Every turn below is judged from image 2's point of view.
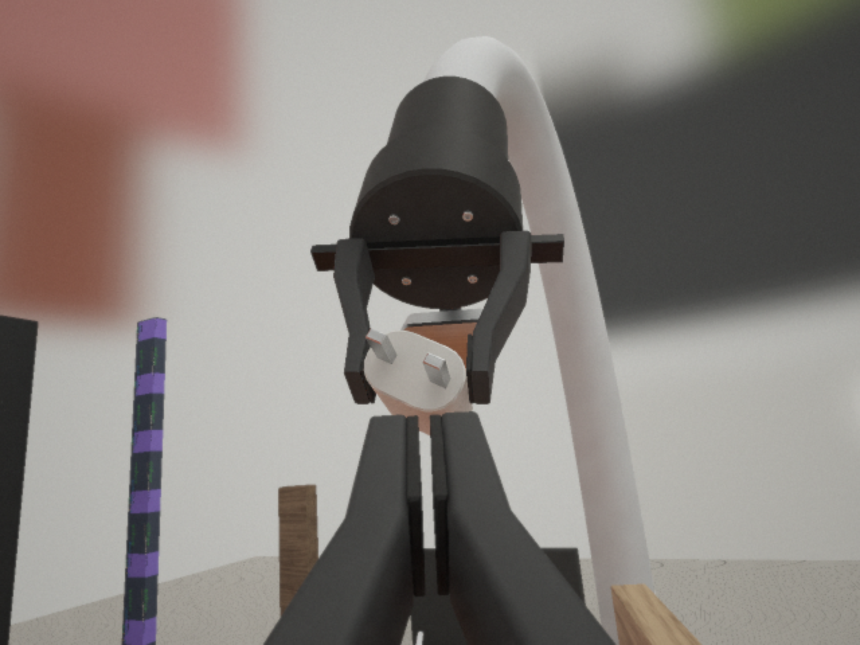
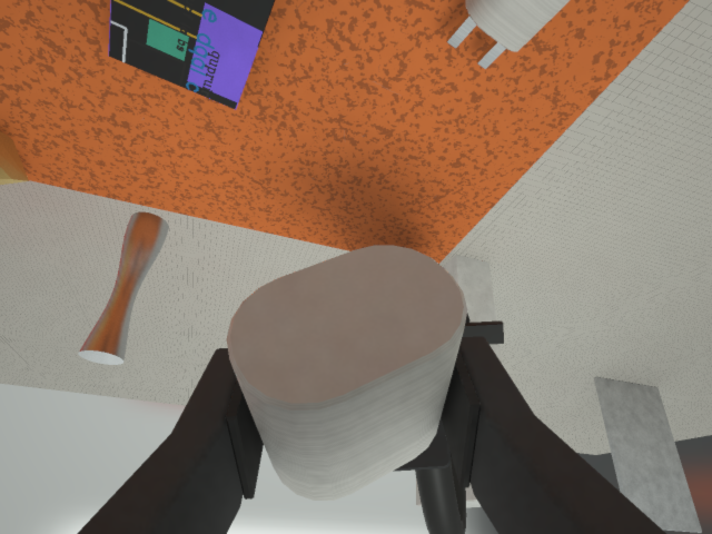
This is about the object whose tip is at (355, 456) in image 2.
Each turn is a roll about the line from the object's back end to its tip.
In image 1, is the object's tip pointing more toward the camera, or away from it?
toward
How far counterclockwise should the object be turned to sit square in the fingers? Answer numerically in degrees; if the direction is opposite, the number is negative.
-25
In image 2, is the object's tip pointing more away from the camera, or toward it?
away
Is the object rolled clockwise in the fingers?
no
